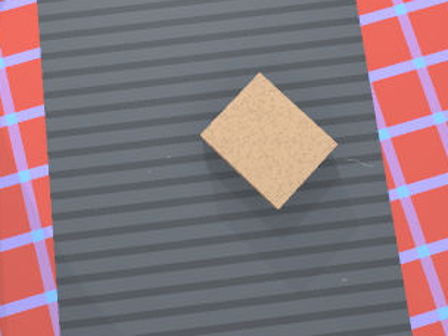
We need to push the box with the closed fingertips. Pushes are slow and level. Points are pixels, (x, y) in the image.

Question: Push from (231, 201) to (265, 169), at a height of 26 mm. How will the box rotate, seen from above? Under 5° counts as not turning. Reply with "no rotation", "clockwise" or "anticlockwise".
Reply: anticlockwise
